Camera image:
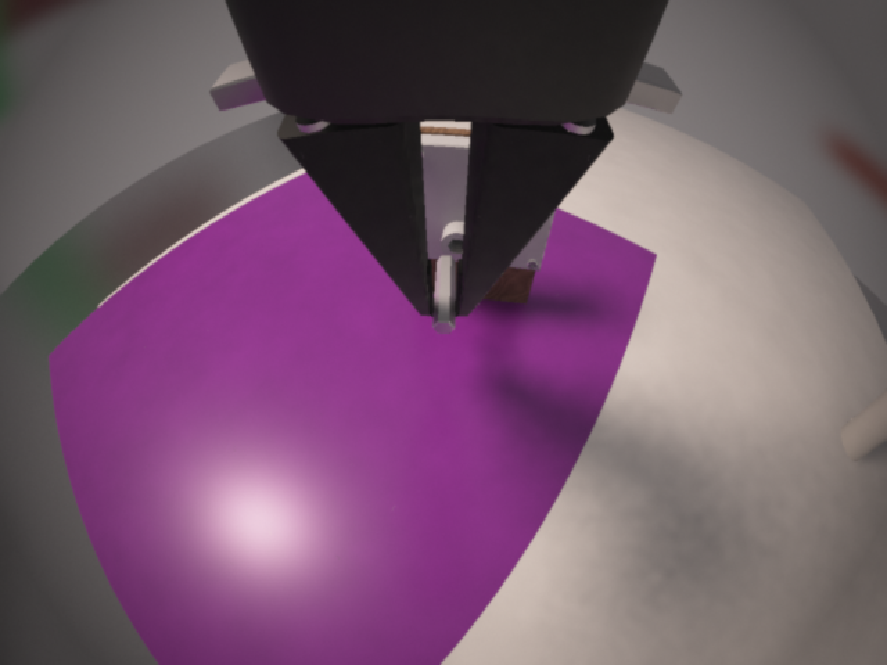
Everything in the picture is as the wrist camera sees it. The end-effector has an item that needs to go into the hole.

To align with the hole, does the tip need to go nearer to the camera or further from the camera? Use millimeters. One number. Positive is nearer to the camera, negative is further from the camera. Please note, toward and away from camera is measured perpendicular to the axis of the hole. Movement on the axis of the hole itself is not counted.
4.4

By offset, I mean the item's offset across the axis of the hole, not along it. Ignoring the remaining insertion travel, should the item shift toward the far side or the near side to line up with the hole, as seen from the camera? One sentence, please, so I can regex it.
It should shift toward the near side.

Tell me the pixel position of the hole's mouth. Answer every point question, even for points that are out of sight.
(457, 246)

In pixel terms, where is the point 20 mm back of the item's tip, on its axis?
(445, 287)

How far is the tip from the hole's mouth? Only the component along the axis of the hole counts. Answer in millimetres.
8.2 mm

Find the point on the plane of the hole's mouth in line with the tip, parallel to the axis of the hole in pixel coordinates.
(447, 251)

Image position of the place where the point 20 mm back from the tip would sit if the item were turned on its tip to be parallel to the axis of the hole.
(441, 287)
